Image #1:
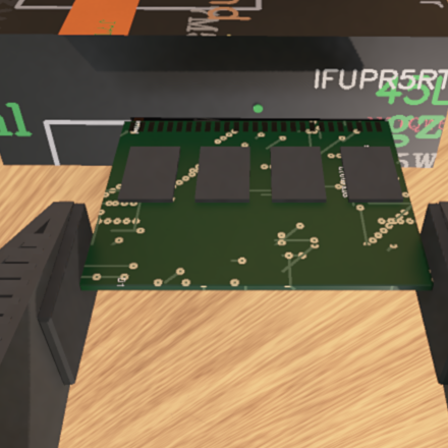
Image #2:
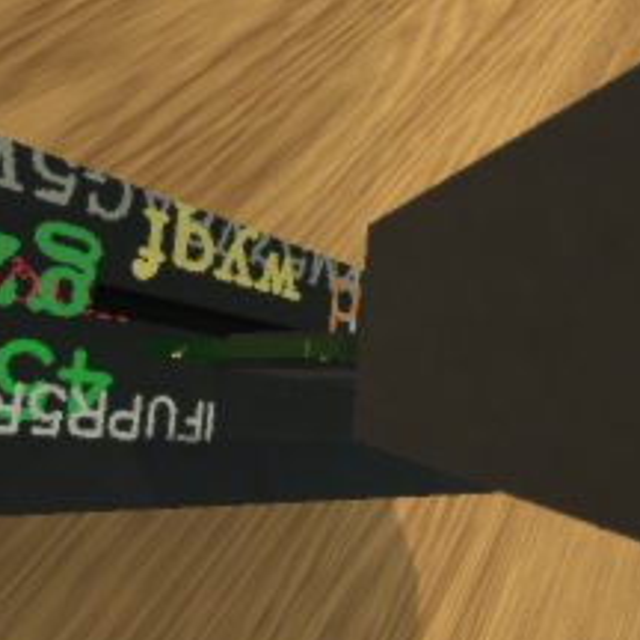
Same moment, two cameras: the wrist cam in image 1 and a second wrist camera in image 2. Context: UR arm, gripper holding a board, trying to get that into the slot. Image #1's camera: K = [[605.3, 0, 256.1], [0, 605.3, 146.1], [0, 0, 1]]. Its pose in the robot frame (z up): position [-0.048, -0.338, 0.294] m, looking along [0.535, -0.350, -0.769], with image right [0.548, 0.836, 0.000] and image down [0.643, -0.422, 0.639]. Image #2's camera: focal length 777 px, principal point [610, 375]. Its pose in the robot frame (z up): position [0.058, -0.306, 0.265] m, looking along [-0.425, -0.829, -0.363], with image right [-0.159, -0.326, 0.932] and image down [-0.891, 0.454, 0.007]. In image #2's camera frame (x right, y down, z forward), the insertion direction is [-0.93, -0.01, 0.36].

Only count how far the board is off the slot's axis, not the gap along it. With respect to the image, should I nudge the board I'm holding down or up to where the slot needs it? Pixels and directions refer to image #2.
up

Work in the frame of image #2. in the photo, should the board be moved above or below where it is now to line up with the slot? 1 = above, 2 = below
1

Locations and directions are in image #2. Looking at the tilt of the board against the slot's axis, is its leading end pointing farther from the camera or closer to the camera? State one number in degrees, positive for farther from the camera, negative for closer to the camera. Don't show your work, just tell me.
0.0
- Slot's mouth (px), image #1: [257, 123]
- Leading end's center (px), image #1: [256, 123]
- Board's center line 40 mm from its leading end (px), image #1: [256, 271]
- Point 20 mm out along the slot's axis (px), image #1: [258, 183]
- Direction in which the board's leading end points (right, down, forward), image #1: [0.00, -0.64, 0.77]
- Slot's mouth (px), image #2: [294, 339]
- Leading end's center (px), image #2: [331, 377]
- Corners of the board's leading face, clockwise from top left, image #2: [150, 342], [443, 390], [442, 399], [148, 357]
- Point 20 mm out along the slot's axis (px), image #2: [413, 338]
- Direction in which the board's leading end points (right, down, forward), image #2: [-0.93, -0.01, 0.36]
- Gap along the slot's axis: 6.8 mm
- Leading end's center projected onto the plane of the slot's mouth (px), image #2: [292, 377]
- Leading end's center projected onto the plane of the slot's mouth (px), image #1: [256, 104]

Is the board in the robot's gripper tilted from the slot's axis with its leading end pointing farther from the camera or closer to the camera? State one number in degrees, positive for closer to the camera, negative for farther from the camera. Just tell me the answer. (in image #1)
0.0
